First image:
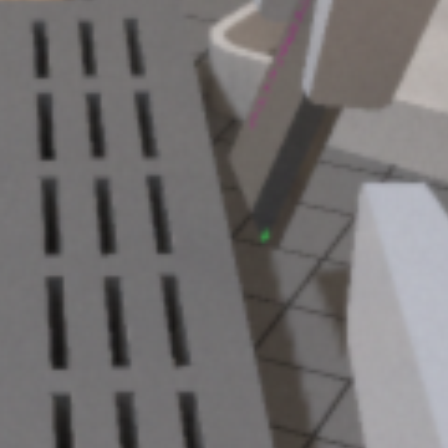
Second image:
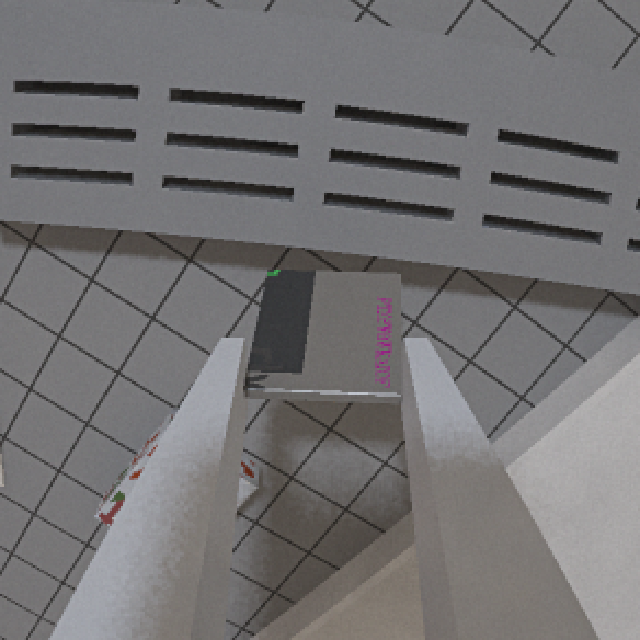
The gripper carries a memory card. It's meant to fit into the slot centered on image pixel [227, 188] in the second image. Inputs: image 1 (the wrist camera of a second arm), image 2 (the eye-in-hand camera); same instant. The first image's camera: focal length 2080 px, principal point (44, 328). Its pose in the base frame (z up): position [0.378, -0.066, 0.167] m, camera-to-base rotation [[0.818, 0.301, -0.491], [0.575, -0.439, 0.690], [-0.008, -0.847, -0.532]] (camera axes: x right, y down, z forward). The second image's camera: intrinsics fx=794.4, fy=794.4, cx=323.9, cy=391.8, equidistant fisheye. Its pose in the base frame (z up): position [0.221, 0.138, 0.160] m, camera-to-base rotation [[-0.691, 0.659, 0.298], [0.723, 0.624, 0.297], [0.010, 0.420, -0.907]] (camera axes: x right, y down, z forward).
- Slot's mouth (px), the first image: (175, 317)
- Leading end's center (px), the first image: (251, 202)
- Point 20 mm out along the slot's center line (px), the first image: (179, 190)
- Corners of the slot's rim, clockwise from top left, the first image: (160, 273), (177, 272), (192, 365), (174, 366)
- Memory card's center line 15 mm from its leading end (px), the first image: (290, 116)
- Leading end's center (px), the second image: (334, 275)
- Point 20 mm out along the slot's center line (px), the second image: (214, 210)
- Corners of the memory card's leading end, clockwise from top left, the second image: (268, 268), (400, 272), (400, 282), (268, 278)
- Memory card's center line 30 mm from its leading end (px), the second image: (323, 388)
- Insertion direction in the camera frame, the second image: [-0.01, -0.42, 0.91]
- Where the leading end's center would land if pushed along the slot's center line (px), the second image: (333, 266)
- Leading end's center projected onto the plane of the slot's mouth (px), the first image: (250, 239)
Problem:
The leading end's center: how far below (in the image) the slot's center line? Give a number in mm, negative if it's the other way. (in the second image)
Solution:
15
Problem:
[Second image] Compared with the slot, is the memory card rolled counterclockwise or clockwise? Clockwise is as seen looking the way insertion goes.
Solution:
Counterclockwise
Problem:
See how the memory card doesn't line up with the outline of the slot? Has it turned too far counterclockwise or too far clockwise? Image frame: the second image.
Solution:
counterclockwise
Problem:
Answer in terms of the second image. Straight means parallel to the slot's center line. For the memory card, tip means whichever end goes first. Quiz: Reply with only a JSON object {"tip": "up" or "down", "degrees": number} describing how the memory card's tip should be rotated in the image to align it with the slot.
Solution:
{"tip": "down", "degrees": 18}
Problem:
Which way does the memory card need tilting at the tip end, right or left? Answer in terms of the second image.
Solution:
Left
